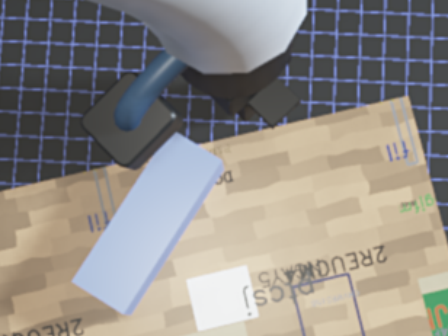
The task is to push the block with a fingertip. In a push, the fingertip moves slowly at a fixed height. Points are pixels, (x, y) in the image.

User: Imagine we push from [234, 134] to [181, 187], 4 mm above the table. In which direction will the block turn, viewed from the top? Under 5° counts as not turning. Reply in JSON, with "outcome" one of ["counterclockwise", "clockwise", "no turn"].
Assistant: {"outcome": "no turn"}
